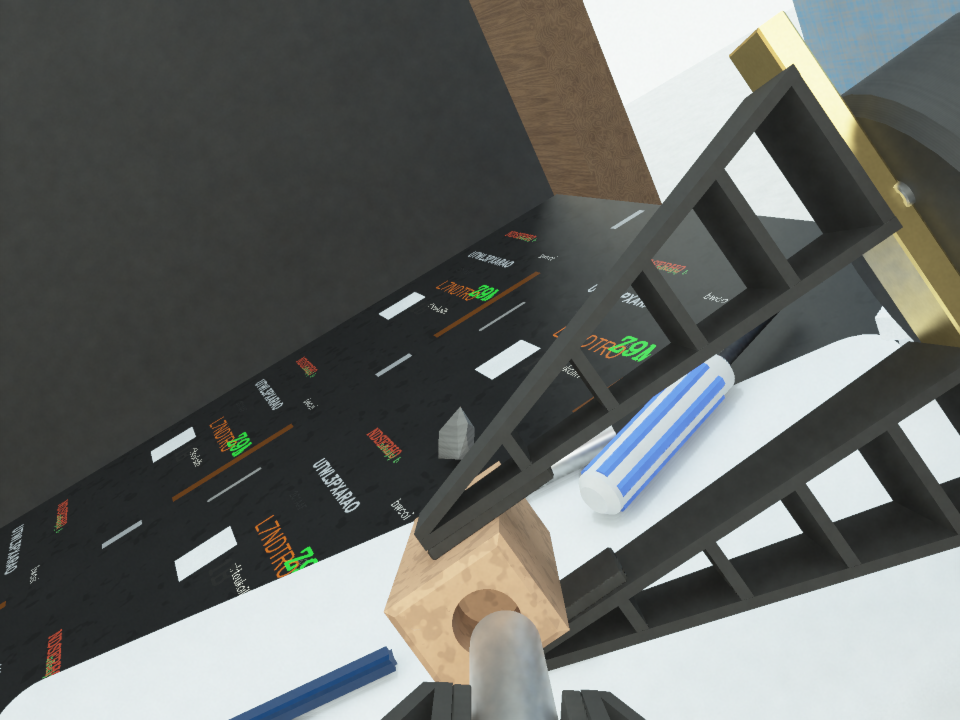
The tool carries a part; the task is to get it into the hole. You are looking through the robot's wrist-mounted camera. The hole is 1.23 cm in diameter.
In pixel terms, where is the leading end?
(505, 645)

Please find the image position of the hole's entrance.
(487, 623)

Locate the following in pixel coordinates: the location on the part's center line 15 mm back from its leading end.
(509, 680)

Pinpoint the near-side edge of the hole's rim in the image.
(487, 589)

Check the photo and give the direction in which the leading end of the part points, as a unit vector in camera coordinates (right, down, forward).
[-0.01, -0.03, 1.00]

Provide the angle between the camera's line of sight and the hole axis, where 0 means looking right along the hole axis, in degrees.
21

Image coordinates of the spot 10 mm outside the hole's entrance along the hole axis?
(486, 646)

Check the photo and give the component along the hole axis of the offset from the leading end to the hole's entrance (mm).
7.5

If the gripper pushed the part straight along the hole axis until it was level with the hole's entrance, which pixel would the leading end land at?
(505, 628)

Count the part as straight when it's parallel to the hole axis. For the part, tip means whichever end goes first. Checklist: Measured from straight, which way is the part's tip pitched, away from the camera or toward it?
The tip is pitched 3° away from the camera.

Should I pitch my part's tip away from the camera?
No.

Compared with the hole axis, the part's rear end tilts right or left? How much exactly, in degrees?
2° right

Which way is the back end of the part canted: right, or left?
It's canted right.

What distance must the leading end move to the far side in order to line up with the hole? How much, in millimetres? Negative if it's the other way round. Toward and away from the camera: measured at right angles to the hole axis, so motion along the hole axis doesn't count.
-0.9

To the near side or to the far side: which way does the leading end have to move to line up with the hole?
Near side

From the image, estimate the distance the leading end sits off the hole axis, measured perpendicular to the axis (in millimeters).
3.3
